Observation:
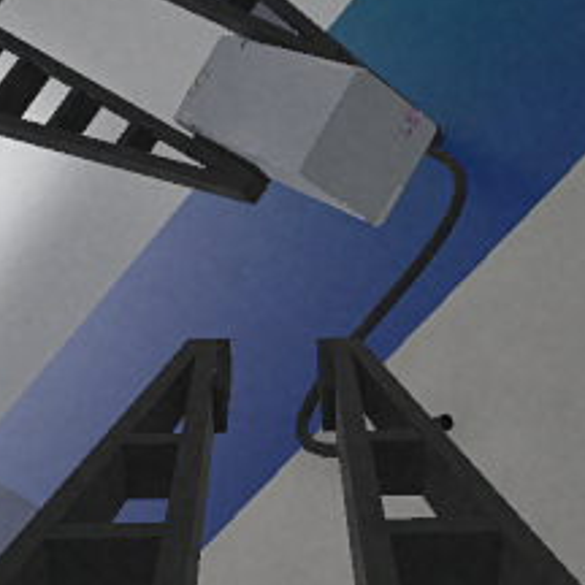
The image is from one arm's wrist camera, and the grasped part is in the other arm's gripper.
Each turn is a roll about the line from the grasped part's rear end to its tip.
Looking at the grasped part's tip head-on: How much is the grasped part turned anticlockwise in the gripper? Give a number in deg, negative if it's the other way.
6

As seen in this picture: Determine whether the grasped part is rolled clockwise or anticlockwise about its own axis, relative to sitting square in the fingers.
anticlockwise

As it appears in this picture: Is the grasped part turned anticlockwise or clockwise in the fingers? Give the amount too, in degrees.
anticlockwise, 6 deg
